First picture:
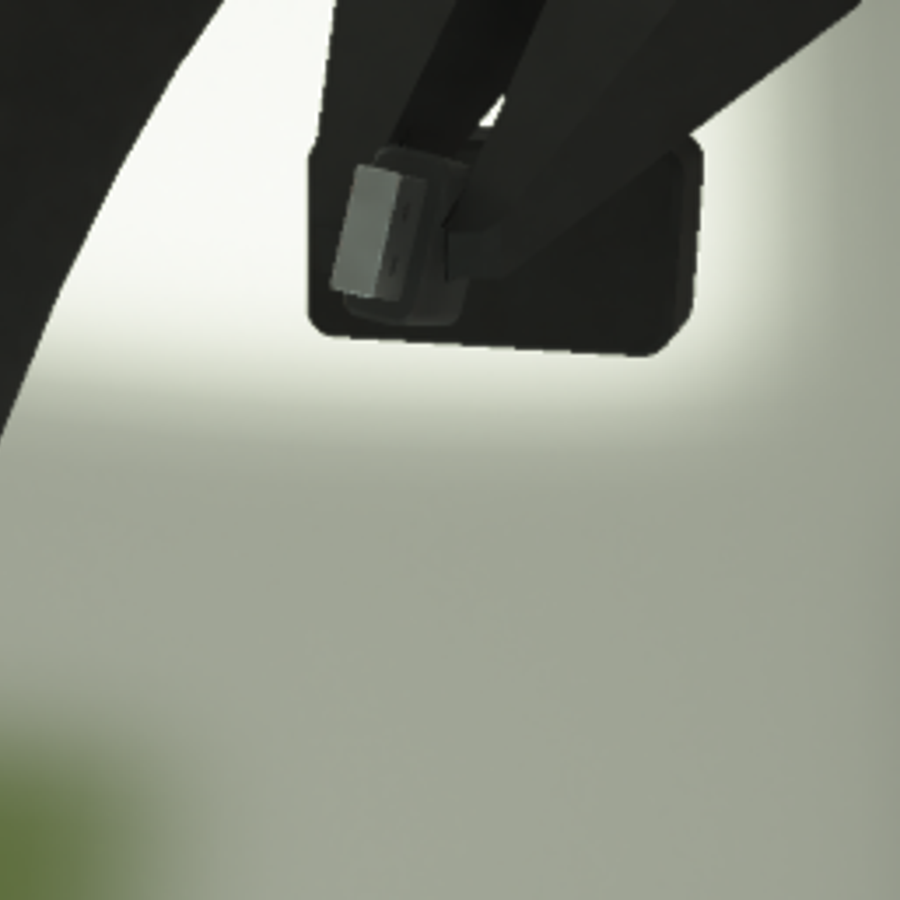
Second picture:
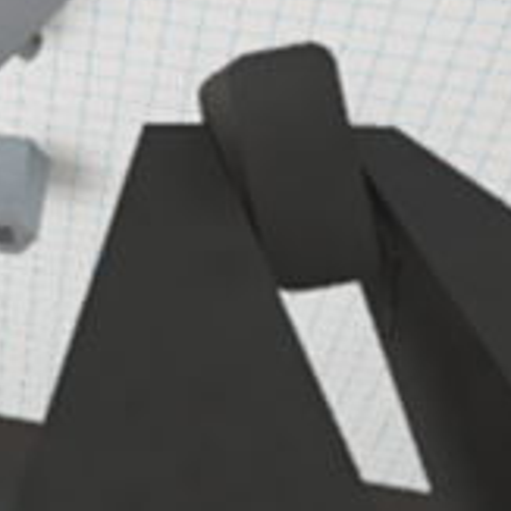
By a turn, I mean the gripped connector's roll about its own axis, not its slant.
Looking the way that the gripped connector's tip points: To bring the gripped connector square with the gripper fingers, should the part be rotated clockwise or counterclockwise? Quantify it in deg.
11 deg clockwise

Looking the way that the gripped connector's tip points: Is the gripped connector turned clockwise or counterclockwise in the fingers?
counterclockwise

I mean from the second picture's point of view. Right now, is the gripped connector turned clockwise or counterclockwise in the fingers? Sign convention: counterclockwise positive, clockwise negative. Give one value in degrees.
11

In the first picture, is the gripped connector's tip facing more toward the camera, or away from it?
toward

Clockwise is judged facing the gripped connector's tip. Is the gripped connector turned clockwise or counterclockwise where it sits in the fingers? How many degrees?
11 deg clockwise
